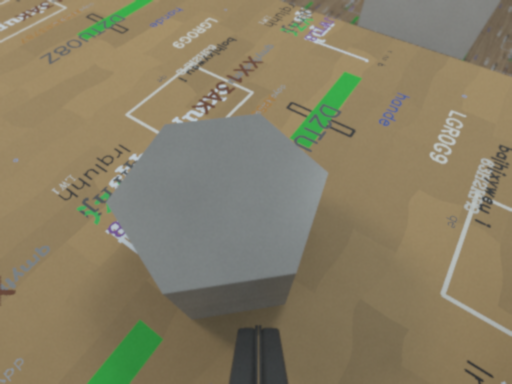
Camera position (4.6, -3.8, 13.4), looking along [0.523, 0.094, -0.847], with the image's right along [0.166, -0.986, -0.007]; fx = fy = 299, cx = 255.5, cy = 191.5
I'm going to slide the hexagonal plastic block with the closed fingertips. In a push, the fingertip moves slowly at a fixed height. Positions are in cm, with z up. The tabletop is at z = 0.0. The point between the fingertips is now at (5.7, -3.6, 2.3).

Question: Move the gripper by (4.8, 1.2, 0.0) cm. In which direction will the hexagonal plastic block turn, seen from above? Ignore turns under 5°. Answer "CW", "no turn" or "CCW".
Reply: CCW
